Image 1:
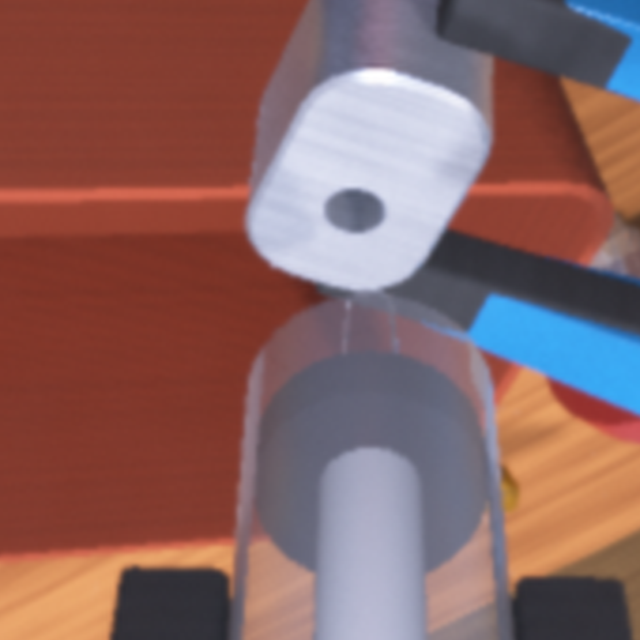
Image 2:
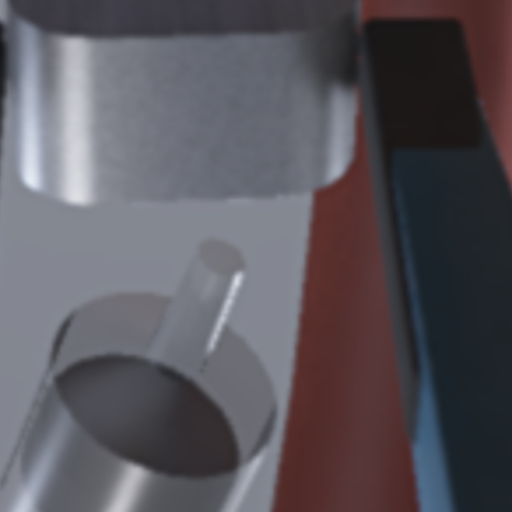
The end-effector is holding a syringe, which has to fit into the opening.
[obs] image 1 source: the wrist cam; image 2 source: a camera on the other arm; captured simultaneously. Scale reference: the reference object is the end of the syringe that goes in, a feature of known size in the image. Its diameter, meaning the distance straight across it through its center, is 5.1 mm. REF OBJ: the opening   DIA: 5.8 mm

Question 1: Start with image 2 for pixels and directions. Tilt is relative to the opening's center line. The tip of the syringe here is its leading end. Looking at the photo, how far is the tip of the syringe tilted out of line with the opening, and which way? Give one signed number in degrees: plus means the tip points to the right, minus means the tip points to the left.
17°

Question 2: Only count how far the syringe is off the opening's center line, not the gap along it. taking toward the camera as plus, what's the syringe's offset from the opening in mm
+2 mm

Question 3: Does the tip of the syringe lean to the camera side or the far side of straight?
It leans to the camera side, by 2°.

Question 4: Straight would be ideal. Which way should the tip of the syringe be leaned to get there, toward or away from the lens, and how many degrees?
Away from the lens, 2°

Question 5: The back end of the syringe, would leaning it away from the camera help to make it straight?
No
